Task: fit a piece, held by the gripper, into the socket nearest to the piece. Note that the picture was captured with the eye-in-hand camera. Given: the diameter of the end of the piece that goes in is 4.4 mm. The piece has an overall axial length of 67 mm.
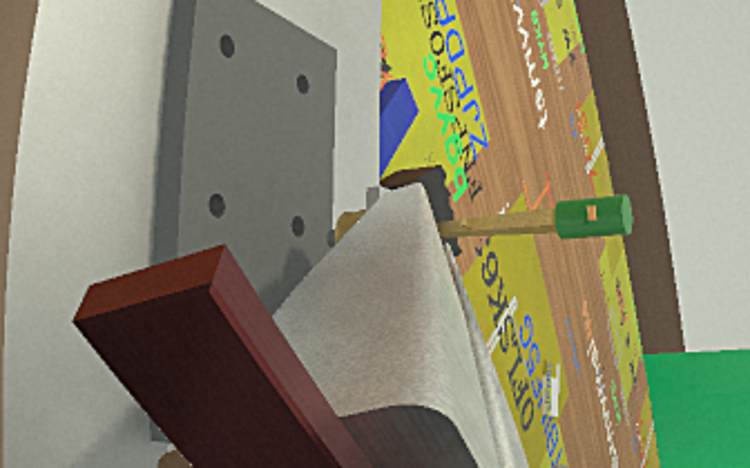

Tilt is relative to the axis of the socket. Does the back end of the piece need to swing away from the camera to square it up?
Yes
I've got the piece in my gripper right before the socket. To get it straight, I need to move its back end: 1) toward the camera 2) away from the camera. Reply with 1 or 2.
2
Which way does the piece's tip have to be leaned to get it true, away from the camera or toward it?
Toward
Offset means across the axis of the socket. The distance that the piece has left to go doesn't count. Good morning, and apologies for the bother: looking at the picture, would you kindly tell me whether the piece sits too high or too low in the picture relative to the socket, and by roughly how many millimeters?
Too low, by 3.5 mm
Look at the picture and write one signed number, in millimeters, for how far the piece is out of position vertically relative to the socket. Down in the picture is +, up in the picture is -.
+3.5 mm
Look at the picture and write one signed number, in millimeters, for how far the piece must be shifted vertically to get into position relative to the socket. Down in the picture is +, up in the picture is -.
-3.5 mm
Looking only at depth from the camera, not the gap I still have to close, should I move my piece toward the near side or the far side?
Toward the near side.
